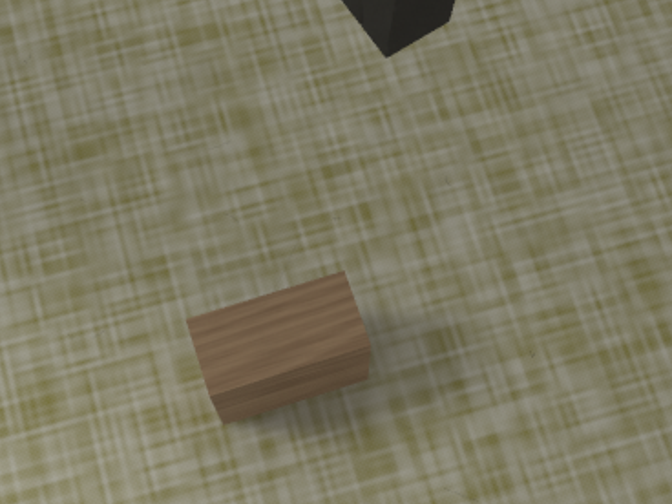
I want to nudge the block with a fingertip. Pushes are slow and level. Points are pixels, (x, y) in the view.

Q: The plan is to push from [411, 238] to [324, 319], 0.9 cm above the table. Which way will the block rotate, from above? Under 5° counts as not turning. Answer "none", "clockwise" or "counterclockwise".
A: none
